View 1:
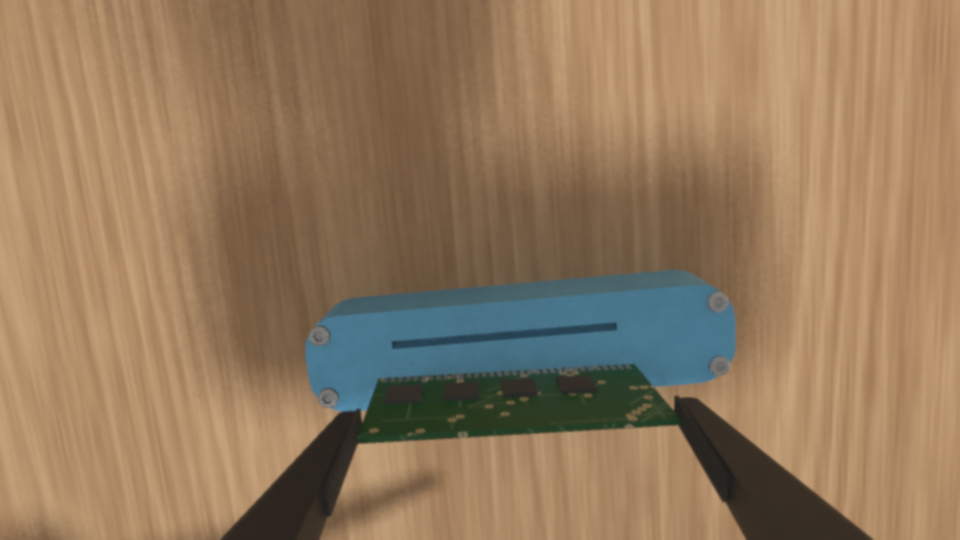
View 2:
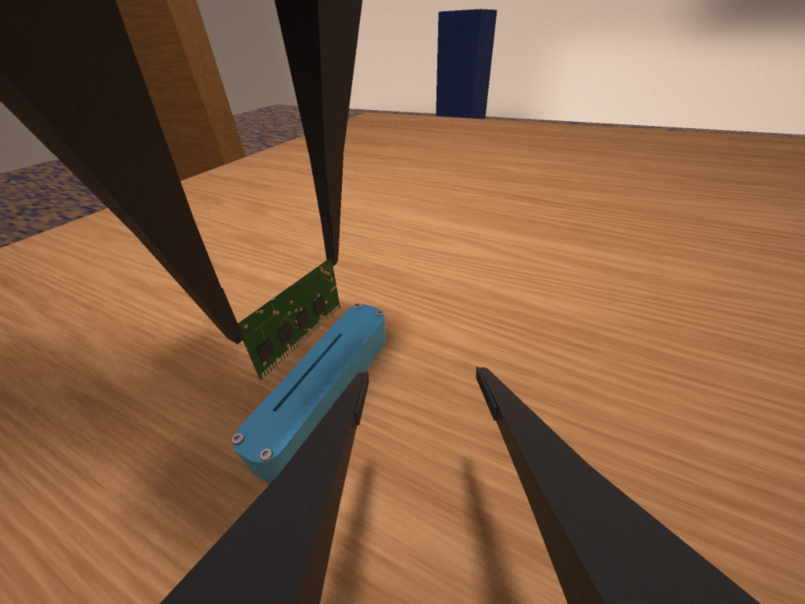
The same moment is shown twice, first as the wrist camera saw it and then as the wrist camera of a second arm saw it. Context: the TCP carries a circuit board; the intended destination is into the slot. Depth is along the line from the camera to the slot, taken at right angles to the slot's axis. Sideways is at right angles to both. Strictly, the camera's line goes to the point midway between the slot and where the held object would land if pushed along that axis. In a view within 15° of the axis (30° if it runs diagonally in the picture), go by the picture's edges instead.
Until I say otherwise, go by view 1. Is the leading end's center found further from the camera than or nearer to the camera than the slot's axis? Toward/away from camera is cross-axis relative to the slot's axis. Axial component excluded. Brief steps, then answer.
View 1: leading end at [506, 373], slot at [503, 335]
View 2: leading end at [304, 339], slot at [311, 368]
Let g be the gap along the axis, d the offset away from view 1's camera, and s the offset to the right in view 1
s ≈ -0.1 mm
In view 1 it looks 10.0 mm out along the axis: 0.28 g + 0.96 d = 10.0
In view 2 it looks 17.2 mm out along the axis: 0.68 g - 0.57 d + 0.46 s = 17.2
Solving: g = 27.4 mm, d = 2.4 mm
Answer: Further

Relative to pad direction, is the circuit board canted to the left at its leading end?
Yes

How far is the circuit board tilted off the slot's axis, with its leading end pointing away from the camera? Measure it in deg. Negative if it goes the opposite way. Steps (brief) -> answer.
If it were straight, the circuit board would be seen about 19° from end-on
It's seen about 19° from end-on
Its tail end leans 19 - 19 = 0°
Answer: 0

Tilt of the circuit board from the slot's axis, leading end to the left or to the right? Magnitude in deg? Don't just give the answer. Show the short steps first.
Leading end at [506, 373]
30 mm back along its center line: [516, 416]
If it were straight, that would be at [510, 418]
The difference has a component of 5.6 px to the right
At about 4.51 px/mm, that's 5.6 / 4.51 = 1.2 mm
Its tail end leans asin(1.2 / 30) = 2° that way, so its leading end points to the left
Answer: Left, 2°

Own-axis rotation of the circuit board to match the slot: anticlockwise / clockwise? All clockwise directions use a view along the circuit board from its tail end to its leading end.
Anticlockwise

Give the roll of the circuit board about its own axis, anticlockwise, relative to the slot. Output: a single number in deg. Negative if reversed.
-2
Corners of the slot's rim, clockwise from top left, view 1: [392, 341], [615, 322], [615, 330], [393, 349]
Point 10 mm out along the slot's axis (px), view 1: [504, 345]
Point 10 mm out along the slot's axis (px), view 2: [307, 358]
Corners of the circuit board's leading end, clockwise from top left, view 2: [261, 377], [337, 308], [339, 309], [263, 378]
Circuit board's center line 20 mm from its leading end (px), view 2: [297, 313]
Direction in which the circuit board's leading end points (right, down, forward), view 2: [0.03, 0.80, 0.60]
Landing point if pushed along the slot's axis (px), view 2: [314, 369]
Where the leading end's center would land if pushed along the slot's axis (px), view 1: [504, 343]

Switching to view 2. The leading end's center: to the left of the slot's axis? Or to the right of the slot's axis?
Right

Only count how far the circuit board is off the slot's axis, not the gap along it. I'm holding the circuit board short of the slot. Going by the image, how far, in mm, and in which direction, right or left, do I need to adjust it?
1.5 mm, left
